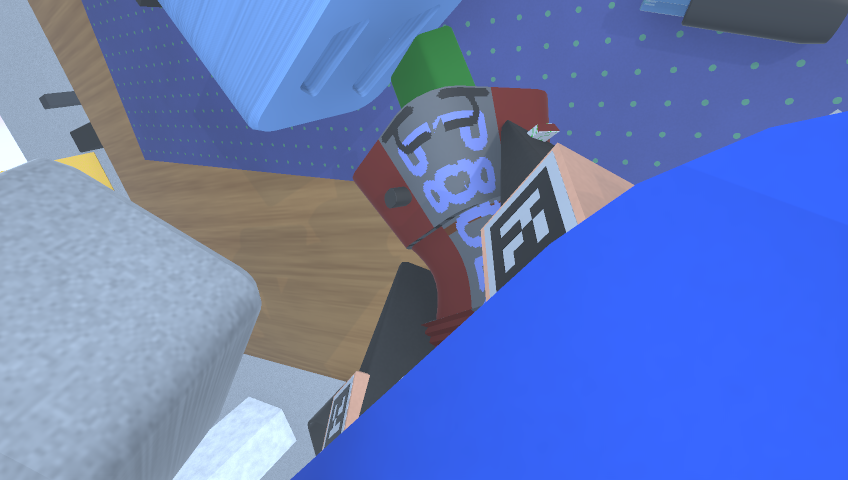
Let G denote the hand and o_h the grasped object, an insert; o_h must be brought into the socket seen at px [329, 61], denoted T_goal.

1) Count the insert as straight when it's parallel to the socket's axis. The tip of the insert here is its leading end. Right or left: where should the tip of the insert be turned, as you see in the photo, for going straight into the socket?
left
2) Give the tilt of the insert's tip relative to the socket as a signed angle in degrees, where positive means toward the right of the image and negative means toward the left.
+13°
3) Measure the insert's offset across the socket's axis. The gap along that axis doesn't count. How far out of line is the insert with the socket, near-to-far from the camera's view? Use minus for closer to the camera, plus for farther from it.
+18.6 mm
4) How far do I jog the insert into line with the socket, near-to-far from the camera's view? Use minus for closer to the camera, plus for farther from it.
-18.6 mm
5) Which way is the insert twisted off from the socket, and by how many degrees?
Counterclockwise, 14°
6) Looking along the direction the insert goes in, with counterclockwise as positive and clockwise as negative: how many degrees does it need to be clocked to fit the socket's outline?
-14°
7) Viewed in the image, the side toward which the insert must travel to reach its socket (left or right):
Left
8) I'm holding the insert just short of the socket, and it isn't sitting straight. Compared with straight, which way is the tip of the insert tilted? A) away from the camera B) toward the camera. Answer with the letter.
A
